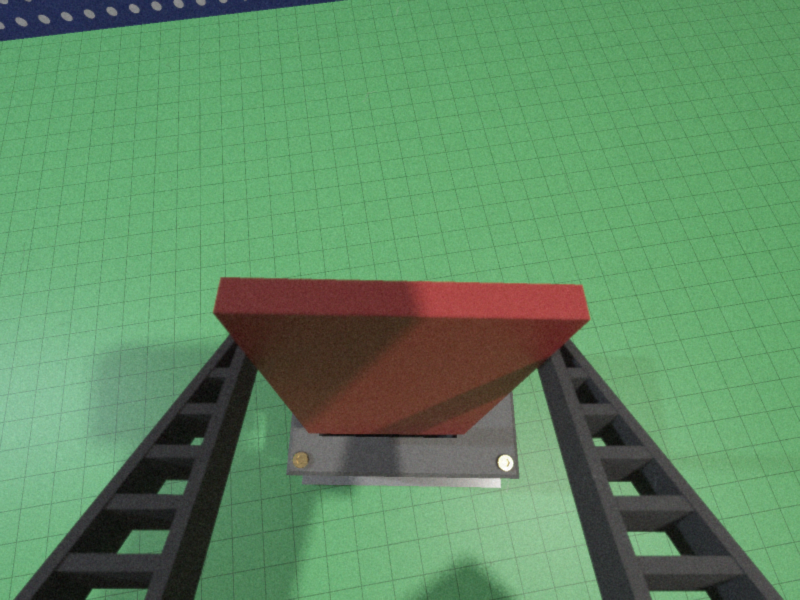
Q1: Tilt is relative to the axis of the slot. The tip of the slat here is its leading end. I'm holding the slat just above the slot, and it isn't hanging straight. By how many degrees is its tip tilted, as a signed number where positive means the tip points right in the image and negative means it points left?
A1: -3°
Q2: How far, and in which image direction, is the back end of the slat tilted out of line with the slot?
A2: 3° to the right
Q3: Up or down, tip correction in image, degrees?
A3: Up 7°
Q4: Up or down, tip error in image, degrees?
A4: Down 7°
